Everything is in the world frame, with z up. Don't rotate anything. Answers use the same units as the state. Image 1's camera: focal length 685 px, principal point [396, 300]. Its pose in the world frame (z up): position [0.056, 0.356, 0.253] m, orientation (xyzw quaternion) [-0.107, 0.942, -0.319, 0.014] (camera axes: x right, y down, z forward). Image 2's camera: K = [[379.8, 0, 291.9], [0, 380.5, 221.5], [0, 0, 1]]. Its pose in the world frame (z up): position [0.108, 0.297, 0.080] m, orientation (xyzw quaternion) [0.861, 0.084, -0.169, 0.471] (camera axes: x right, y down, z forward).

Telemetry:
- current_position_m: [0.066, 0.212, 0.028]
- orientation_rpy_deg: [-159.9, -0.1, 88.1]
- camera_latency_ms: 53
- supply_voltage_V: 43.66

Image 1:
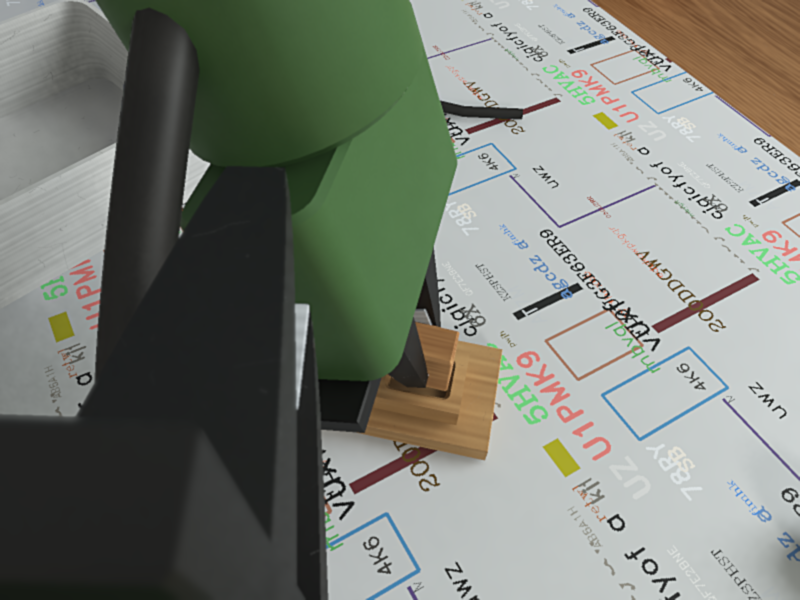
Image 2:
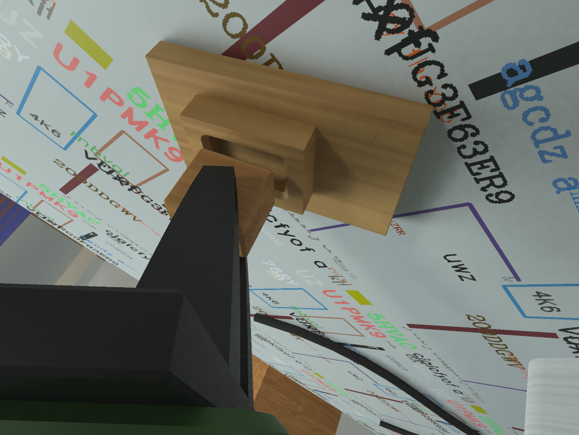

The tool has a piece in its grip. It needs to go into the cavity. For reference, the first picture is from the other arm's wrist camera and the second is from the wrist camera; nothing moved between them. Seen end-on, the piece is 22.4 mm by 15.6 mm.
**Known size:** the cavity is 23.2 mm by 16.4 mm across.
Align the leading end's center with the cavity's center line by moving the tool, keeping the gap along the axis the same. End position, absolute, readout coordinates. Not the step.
[0.067, 0.213, 0.028]

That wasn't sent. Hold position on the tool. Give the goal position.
[0.066, 0.212, 0.028]
